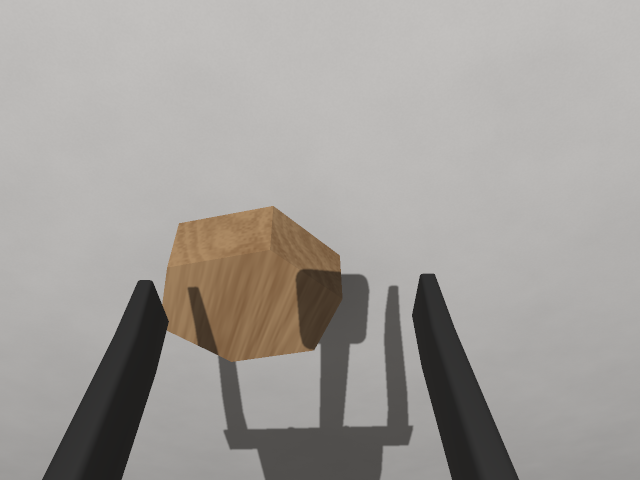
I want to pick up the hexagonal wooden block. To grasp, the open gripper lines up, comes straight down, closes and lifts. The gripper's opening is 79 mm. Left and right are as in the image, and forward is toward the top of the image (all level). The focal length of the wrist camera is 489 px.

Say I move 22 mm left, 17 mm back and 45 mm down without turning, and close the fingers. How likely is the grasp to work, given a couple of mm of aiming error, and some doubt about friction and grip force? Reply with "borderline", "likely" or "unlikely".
borderline

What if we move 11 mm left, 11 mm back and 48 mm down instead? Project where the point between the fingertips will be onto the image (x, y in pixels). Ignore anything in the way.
[265, 220]

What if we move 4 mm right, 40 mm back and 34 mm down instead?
[305, 292]

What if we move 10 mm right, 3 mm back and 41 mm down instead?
[317, 215]

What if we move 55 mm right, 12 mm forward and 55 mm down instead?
[439, 159]

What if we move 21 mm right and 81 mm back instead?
[347, 415]

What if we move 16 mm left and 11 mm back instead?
[240, 321]

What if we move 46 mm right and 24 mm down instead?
[424, 241]
